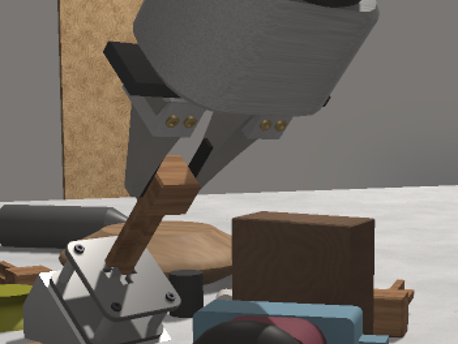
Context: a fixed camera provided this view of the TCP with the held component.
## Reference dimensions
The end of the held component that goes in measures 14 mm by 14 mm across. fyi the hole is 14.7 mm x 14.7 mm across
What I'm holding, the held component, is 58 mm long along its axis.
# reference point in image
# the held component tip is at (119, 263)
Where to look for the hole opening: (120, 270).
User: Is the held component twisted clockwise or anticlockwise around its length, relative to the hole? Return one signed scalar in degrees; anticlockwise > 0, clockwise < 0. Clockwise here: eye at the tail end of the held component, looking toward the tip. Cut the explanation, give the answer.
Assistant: -4

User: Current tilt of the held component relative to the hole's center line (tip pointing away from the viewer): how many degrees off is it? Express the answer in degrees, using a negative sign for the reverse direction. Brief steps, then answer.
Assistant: Tip at (119, 263)
50 mm back along its center line: (165, 182)
If it were straight, that would be at (164, 182)
The difference has a component of 0.3 px toward the viewer
At about 1.38 px/mm, that's 0.3 / 1.38 = 0.2 mm
Its tail end leans asin(0.2 / 50) = 0° that way
Answer: 0

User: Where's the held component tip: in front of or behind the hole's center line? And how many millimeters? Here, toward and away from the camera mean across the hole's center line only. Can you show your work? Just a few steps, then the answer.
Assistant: Tip at (119, 263), hole at (120, 270)
Gap along the axis ≈ 2.7 mm
Pushed straight in, it lands at (117, 267)
Its miss has a component of 2.2 px away from the viewer
Scale that way ≈ 1.48 px/mm
Offset = 2.2 / 1.48 = 1.5 mm
Answer: behind, 1.5 mm

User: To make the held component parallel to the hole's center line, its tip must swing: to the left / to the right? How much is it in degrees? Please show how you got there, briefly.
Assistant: Tip at (119, 263)
50 mm back along its center line: (165, 182)
If it were straight, that would be at (164, 182)
The difference has a component of 0.6 px to the right
At about 2.44 px/mm, that's 0.6 / 2.44 = 0.2 mm
Its tail end leans asin(0.2 / 50) = 0° that way
Answer: 0 degrees

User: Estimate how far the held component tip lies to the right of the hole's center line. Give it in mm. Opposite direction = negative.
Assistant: -1.7

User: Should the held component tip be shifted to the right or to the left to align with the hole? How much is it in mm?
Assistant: right, 1.7 mm
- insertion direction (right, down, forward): [-0.49, 0.69, 0.53]
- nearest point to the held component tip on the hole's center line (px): (122, 266)
